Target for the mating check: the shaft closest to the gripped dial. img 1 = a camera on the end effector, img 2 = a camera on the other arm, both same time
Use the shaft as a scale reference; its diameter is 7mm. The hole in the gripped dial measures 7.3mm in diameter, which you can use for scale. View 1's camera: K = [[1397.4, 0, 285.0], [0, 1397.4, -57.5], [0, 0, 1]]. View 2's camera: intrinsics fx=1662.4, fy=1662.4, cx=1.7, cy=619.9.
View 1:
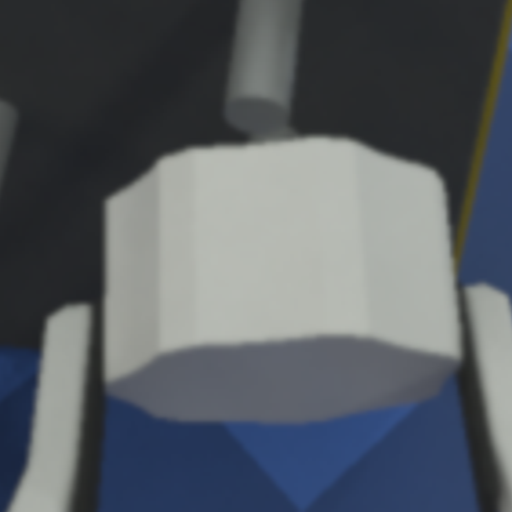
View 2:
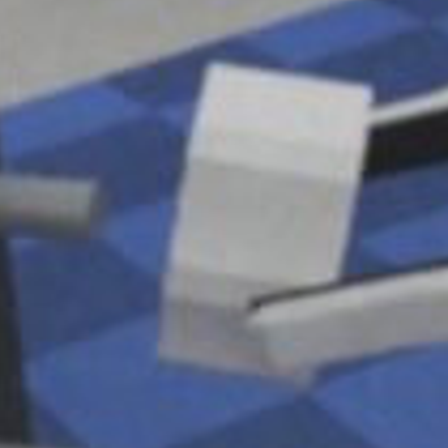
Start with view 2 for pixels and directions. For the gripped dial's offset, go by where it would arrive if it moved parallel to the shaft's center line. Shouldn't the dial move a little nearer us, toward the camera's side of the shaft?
Yes
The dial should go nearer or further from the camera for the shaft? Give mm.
Nearer, 3.3 mm.
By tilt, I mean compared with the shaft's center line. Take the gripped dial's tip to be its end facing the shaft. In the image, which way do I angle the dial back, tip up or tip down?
Tip down
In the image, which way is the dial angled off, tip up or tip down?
Tip up
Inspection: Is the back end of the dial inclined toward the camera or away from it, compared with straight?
The back end is inclined 12° away from the camera.
